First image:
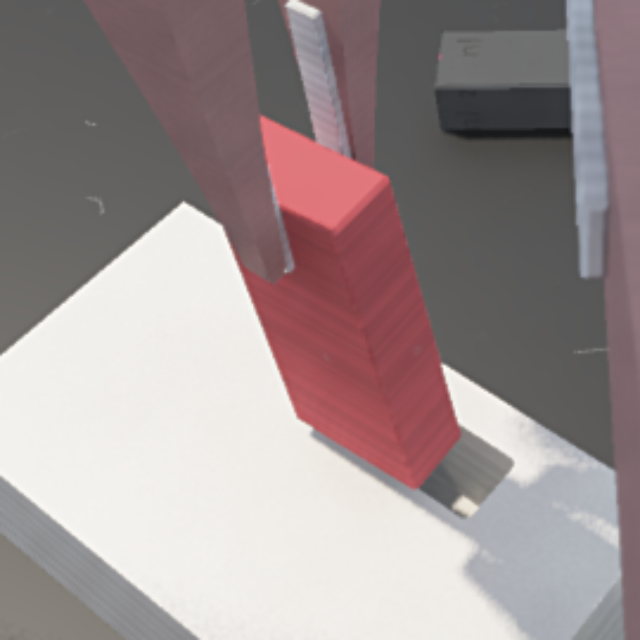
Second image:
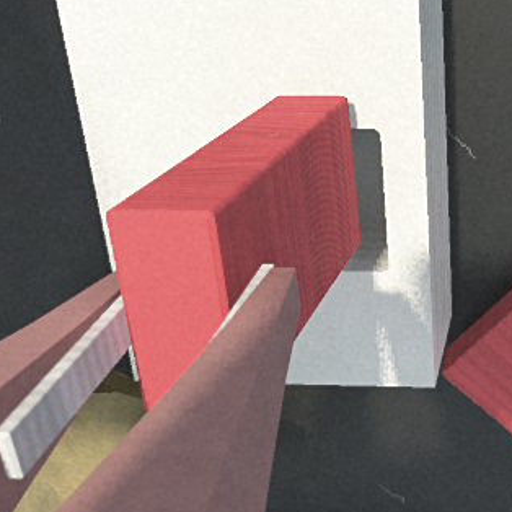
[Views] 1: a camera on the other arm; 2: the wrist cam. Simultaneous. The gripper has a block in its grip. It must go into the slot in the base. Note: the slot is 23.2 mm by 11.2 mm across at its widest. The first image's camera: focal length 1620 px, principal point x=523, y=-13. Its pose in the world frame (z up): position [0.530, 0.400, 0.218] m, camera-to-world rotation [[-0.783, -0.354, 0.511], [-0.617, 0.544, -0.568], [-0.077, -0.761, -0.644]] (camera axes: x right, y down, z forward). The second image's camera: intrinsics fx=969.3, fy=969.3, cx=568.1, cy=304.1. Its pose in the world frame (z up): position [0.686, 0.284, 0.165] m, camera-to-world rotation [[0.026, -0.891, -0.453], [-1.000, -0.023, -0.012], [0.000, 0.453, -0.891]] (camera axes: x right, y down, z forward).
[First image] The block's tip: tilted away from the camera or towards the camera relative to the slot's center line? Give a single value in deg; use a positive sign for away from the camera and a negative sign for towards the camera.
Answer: -1
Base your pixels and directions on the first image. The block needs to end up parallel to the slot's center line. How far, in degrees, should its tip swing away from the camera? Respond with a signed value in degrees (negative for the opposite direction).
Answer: 1
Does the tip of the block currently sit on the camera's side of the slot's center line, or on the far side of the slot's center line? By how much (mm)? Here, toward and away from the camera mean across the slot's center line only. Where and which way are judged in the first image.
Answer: far side, 2.9 mm
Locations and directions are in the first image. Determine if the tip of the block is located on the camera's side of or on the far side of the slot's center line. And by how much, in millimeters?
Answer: far side, 2.9 mm
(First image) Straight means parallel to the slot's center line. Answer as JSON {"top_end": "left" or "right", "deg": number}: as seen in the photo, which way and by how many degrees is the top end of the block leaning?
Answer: {"top_end": "left", "deg": 4}
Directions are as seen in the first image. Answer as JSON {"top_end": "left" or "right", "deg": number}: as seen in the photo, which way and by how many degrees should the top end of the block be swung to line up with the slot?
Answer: {"top_end": "right", "deg": 4}
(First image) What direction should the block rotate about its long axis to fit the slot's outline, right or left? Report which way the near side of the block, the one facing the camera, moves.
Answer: left
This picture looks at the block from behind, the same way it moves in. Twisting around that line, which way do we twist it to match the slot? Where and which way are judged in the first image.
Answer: Clockwise.
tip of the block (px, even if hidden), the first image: x=378, y=427
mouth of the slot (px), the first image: x=427, y=448
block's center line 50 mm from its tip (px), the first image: x=295, y=180
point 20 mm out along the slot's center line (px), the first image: x=410, y=359
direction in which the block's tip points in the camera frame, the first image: [0.14, 0.76, 0.64]
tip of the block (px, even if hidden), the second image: x=320, y=171
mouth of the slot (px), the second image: x=348, y=202
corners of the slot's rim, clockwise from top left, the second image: x=304, y=127, x=380, y=129, x=389, y=272, x=318, y=270
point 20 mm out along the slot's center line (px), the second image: x=317, y=255
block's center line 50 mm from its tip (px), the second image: x=183, y=313
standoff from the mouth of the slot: 3.3 mm
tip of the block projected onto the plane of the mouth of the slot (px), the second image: x=325, y=164
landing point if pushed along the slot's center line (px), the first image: x=381, y=441
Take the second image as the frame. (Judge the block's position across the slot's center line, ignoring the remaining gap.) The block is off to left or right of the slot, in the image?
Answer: Left
